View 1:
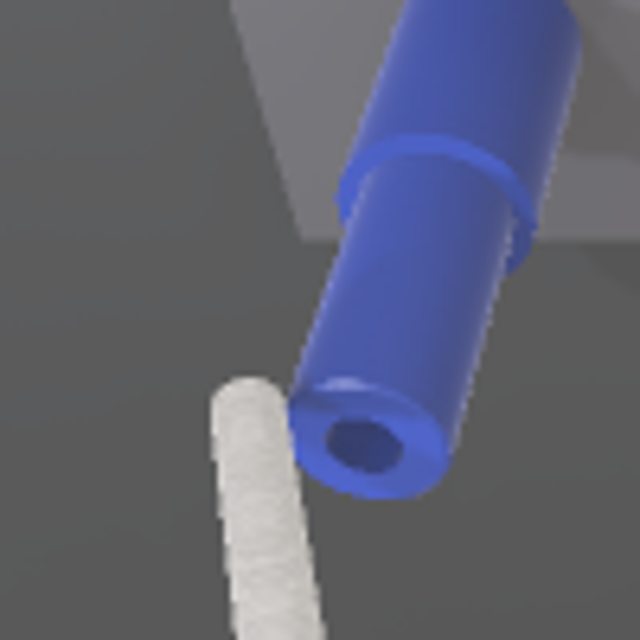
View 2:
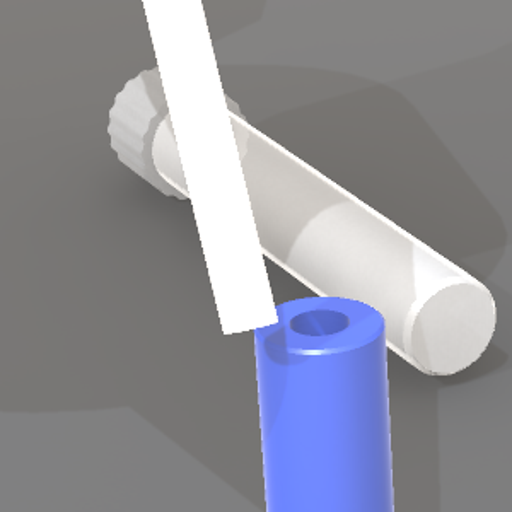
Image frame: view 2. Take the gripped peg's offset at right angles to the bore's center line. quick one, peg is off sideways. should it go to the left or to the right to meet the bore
to the right
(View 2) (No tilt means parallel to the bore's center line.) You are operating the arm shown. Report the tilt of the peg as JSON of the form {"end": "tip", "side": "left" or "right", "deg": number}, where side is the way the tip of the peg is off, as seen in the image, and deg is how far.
{"end": "tip", "side": "right", "deg": 10}
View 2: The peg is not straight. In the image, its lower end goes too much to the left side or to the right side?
right
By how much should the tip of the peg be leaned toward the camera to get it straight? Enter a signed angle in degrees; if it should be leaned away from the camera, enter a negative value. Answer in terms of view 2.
-23°
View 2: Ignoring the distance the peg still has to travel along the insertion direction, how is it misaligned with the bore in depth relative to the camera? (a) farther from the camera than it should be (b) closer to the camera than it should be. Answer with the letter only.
b
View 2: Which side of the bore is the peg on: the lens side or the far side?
the lens side
